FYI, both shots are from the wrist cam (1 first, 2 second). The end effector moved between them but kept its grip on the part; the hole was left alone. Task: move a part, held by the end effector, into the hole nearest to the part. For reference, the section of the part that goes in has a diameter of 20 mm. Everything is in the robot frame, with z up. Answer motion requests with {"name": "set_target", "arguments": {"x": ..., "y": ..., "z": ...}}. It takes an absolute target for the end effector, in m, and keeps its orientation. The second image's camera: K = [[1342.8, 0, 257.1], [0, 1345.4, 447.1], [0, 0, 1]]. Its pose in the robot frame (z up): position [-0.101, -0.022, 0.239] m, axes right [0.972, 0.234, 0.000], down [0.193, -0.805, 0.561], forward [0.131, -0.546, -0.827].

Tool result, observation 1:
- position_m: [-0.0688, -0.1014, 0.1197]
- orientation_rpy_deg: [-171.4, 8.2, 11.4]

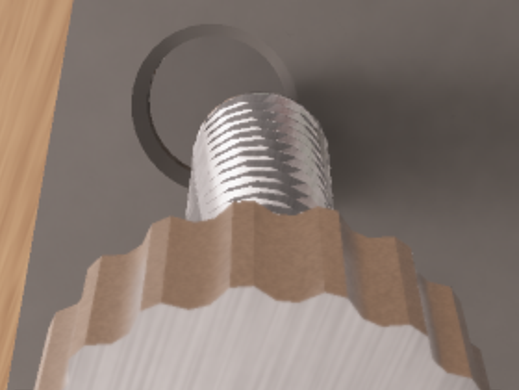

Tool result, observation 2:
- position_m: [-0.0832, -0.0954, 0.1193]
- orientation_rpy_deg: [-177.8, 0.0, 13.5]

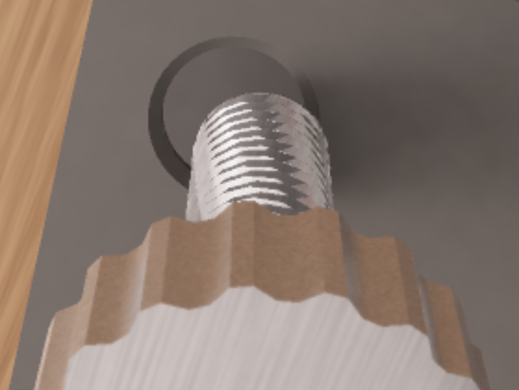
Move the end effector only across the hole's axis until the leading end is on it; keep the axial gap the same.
{"name": "set_target", "arguments": {"x": -0.0878, "y": -0.0927, "z": 0.1193}}
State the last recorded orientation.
[-177.8, 0.0, 13.5]
